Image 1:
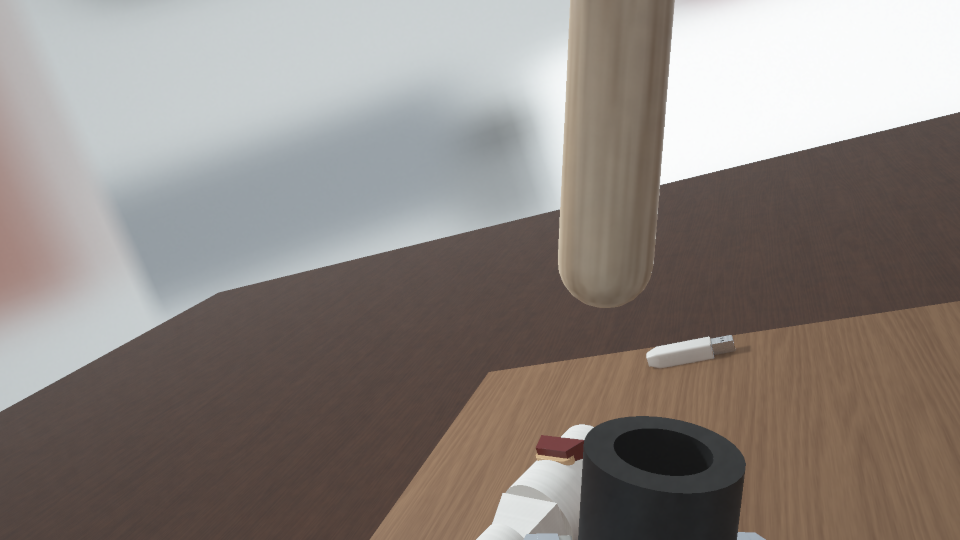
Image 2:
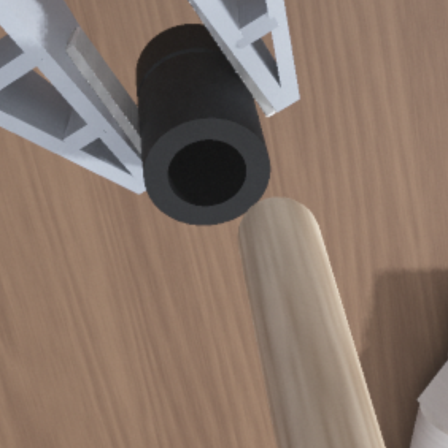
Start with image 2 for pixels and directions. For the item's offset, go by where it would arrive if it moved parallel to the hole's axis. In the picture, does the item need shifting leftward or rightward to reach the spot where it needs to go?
It needs shifting leftward.

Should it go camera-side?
No.

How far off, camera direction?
2.3 mm too close to the camera.
